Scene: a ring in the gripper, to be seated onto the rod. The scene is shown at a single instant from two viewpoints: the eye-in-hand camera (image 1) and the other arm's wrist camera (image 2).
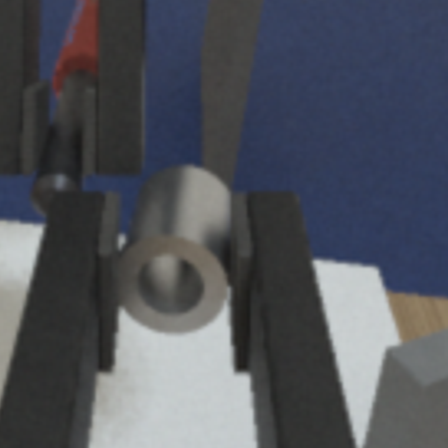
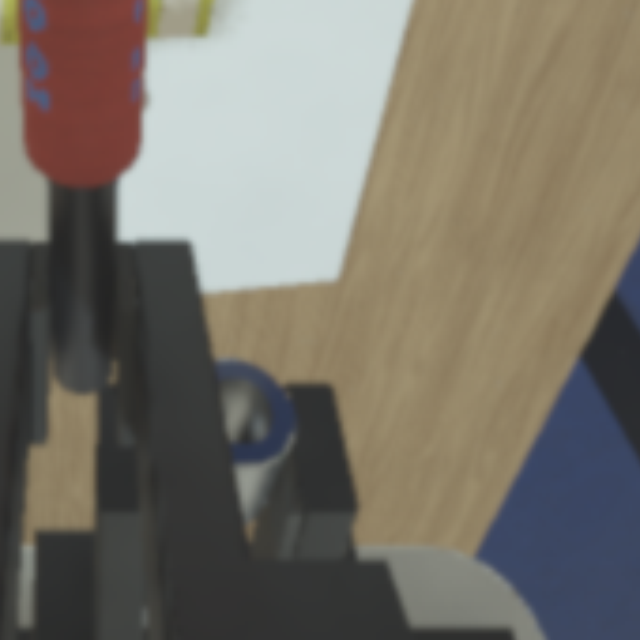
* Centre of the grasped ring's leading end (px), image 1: (185, 209)
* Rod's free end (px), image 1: (54, 202)
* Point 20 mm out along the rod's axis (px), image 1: (35, 277)
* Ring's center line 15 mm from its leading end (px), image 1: (173, 267)
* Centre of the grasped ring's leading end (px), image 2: (238, 409)
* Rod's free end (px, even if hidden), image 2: (82, 372)
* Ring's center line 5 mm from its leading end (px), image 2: (231, 428)
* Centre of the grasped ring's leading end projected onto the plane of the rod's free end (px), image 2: (242, 387)
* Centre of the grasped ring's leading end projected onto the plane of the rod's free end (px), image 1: (184, 190)
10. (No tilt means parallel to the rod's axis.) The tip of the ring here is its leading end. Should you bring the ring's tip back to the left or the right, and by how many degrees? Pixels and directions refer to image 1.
The left, 7°
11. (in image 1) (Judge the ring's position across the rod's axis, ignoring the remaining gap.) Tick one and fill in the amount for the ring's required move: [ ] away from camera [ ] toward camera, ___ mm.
Away from camera, 4.8 mm
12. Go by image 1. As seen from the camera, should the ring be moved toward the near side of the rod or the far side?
far
